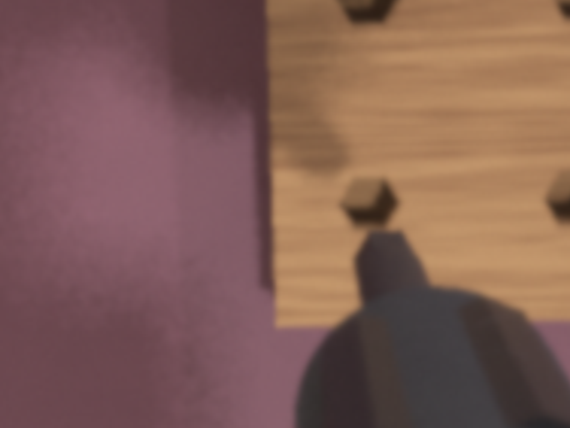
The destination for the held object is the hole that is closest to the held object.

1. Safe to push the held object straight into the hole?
Yes. It's lined up and straight, so slide it straight in.
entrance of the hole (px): (369, 204)
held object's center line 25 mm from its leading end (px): (399, 309)
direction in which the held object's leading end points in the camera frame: [0.00, -0.32, 0.95]
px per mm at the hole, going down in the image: 6.9
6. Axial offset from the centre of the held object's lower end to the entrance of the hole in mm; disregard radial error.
Can't tell exactly from nearly end-on: roughly 20 to 43 mm. A side view would help.
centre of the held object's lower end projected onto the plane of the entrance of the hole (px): (369, 202)
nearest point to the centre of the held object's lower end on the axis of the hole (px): (385, 259)
